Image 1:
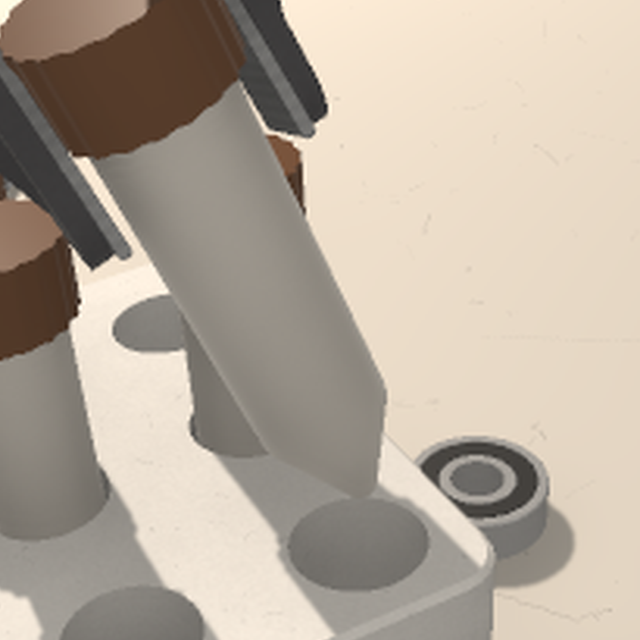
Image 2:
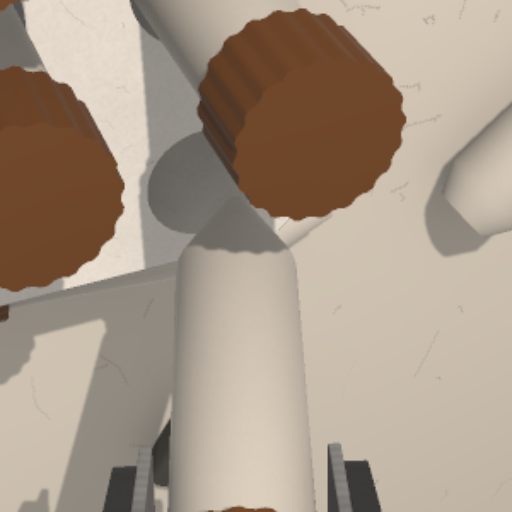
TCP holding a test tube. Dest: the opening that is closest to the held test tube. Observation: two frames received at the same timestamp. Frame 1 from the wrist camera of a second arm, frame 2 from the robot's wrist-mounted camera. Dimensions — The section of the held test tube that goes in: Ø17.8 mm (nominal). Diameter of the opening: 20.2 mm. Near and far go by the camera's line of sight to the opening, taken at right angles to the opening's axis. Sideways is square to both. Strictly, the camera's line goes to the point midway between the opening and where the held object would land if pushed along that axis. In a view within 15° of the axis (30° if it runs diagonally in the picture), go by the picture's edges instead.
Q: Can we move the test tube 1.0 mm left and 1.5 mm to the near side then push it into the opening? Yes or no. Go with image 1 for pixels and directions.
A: No. Tilt the test tube's tail end 17° right and 10° to the far side, pivoting on its tip. Then make that move, and push it straight in.
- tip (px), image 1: (362, 485)
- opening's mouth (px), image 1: (358, 542)
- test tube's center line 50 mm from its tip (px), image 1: (217, 218)
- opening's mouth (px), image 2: (206, 182)
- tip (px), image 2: (234, 207)
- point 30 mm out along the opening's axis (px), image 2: (275, 292)
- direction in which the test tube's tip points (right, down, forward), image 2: [-0.03, -0.64, 0.76]
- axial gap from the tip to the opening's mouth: 9.2 mm
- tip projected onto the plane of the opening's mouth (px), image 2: (215, 176)
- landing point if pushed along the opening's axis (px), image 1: (364, 535)
